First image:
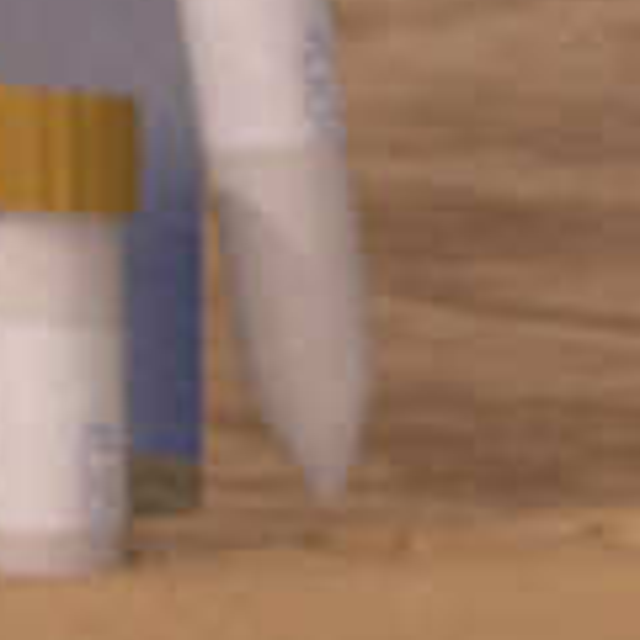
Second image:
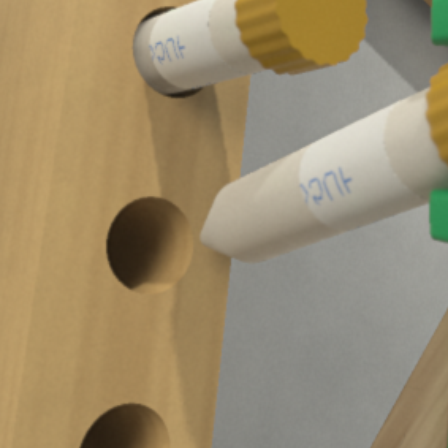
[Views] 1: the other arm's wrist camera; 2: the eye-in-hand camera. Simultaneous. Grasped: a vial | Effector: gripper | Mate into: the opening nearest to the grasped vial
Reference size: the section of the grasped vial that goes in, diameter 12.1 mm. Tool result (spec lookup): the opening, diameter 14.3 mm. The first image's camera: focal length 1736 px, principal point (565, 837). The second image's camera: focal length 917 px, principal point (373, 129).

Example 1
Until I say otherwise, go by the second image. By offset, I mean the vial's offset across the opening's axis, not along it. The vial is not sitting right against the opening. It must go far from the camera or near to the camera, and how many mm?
Near to the camera, by 8.0 mm.

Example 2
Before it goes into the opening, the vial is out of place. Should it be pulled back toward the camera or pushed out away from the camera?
Pulled back

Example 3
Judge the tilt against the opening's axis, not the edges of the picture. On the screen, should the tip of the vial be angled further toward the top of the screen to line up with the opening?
Yes

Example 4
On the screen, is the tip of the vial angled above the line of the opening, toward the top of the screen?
No

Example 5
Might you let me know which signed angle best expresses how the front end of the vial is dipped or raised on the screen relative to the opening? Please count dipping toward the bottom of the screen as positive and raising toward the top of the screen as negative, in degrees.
+12°

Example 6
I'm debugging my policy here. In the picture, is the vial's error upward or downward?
Upward

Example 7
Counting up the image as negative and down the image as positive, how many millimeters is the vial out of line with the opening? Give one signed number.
-0.9 mm

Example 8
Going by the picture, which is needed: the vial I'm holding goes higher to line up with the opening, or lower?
lower
